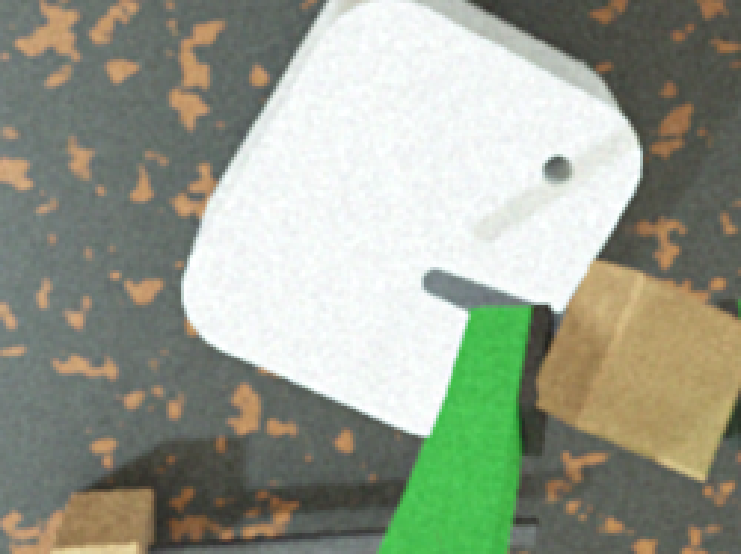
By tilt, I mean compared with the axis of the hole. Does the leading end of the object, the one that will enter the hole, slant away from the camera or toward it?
away

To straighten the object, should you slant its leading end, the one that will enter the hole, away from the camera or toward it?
toward

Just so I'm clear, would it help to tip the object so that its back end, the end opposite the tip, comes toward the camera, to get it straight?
No

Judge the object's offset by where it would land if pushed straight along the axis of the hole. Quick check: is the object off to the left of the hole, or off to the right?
It's off to the left.

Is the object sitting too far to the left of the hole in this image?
Yes

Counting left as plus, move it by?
-19.4 mm

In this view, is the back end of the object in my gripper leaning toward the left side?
No

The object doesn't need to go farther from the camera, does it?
No, it doesn't.
